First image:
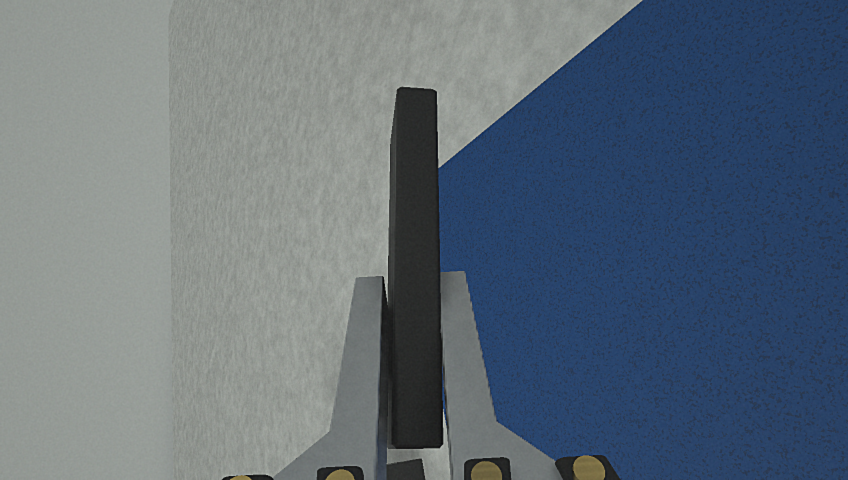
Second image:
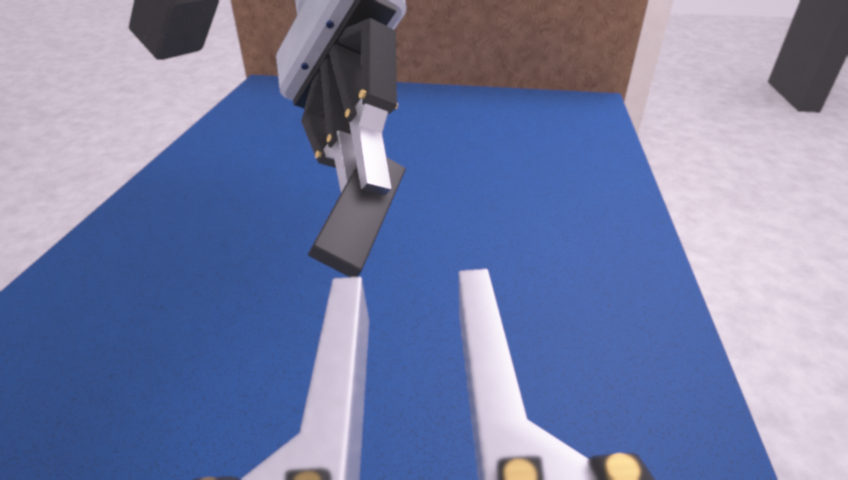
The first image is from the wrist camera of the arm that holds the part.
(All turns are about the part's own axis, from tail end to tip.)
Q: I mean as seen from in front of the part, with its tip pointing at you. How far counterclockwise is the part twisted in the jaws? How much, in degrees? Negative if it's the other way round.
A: 8.8

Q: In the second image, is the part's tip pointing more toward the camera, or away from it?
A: toward

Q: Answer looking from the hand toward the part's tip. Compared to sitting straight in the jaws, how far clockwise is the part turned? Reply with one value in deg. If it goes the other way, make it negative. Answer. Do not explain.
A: 8.8
